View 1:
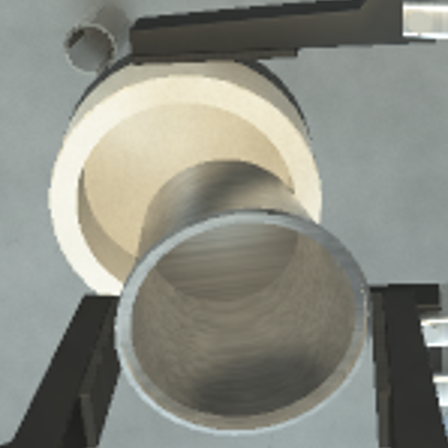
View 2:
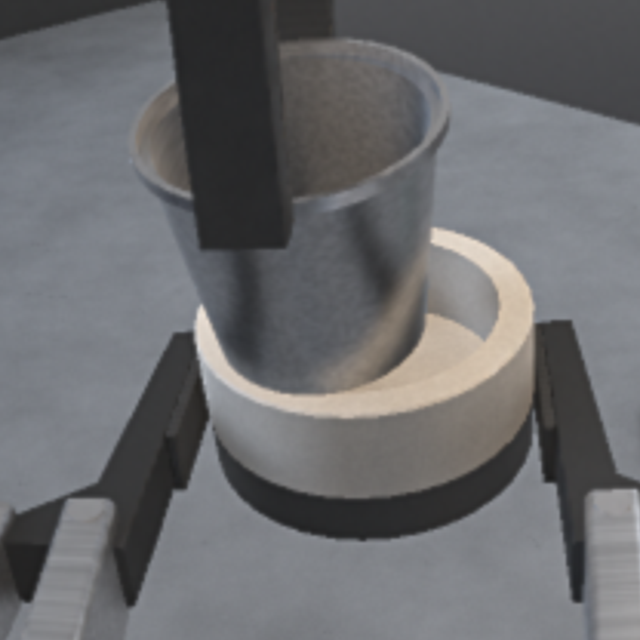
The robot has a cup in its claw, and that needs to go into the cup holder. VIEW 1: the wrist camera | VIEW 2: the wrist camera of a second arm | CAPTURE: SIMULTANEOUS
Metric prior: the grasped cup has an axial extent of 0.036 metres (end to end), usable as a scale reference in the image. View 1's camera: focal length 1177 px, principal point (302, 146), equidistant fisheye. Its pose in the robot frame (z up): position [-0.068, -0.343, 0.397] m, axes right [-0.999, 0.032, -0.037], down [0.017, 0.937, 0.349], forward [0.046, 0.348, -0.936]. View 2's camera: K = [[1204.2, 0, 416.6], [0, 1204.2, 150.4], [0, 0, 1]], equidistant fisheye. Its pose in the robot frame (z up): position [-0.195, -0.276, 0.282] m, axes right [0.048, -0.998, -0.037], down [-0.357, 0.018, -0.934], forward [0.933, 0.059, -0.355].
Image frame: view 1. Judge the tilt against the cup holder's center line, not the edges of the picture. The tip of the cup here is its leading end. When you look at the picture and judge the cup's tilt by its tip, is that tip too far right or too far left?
The tip is too far left.
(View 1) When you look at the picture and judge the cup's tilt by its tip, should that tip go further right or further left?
The tip should go further right.
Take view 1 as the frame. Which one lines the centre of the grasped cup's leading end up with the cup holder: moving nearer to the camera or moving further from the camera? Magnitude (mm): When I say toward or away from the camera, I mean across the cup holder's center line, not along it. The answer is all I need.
Nearer, 4.7 mm
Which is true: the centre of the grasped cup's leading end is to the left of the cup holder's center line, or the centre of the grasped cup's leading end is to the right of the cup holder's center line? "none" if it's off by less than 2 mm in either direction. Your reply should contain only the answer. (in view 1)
Right
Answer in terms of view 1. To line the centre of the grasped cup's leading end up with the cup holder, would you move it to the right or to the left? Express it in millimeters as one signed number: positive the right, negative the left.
-7.1
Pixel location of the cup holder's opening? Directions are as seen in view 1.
(185, 206)
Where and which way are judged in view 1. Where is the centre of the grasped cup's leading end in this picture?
(222, 233)
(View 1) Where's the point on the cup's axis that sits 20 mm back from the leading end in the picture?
(234, 284)
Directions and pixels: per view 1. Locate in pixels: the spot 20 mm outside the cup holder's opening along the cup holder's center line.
(182, 253)
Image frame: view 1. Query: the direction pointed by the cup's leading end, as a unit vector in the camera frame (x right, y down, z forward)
[-0.16, -0.37, 0.91]
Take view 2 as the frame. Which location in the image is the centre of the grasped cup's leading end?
(322, 323)
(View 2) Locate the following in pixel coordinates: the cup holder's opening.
(362, 307)
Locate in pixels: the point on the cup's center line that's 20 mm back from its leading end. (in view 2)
(303, 211)
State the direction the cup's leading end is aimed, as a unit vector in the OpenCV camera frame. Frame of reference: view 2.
[0.08, 0.84, 0.53]
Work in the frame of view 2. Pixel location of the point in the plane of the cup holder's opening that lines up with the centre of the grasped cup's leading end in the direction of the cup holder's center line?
(323, 333)
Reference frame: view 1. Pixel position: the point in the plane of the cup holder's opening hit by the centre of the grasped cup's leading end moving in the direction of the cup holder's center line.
(222, 229)
